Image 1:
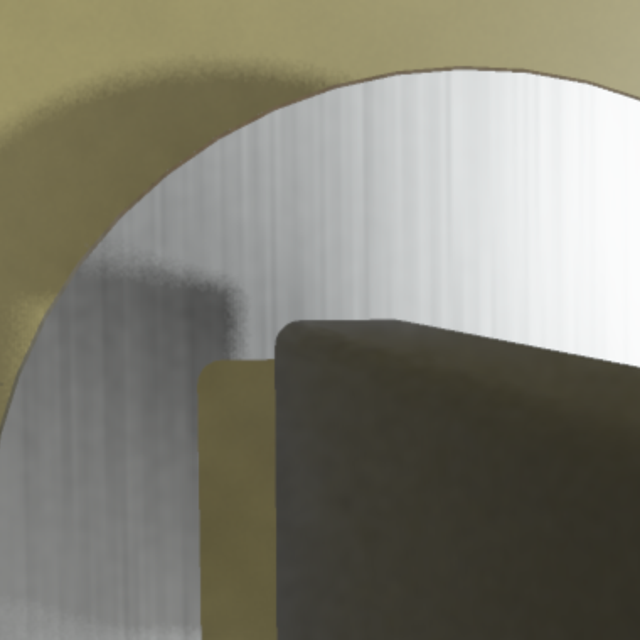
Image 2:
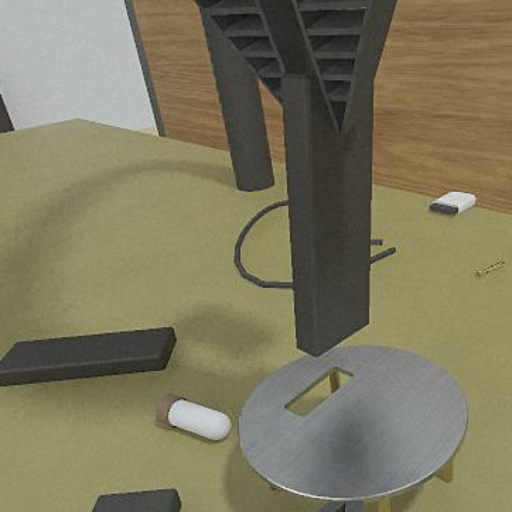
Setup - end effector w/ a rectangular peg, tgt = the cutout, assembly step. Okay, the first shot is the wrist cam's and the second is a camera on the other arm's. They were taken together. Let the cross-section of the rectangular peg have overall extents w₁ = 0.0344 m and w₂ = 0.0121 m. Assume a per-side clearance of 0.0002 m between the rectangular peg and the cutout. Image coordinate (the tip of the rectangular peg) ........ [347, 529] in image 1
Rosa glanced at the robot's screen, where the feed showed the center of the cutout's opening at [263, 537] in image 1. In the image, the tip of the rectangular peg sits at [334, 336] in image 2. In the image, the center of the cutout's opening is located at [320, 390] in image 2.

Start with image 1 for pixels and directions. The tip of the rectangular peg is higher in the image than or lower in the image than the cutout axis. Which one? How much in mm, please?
7 mm higher
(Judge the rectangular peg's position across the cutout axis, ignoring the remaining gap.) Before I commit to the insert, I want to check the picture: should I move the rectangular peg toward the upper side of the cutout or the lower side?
Move it toward the lower side in the picture.
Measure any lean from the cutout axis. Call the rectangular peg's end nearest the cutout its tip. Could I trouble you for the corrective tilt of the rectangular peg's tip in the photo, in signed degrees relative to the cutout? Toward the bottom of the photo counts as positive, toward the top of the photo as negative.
-3.9°
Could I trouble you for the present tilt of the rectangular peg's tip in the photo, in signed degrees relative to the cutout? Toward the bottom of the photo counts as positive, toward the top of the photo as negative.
+3.9°
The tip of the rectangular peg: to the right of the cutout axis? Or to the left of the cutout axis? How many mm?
6 mm right
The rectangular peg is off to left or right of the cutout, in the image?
Right
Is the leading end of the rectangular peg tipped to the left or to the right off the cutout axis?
left
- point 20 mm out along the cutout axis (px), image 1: [273, 590]
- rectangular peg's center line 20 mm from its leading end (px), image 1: [389, 574]
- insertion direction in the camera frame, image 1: [0.02, -0.05, 1.00]
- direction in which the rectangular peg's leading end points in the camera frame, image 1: [-0.03, 0.01, 1.00]
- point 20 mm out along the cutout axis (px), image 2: [314, 352]
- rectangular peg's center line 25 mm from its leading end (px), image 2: [333, 282]
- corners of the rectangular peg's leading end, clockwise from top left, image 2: [298, 349], [349, 318], [367, 325], [316, 357]
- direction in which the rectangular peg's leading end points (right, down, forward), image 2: [-0.02, 0.86, 0.51]
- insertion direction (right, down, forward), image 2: [0.07, 0.85, 0.52]
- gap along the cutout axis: 26 mm
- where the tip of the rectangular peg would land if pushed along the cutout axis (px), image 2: [340, 386]
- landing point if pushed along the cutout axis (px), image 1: [322, 469]
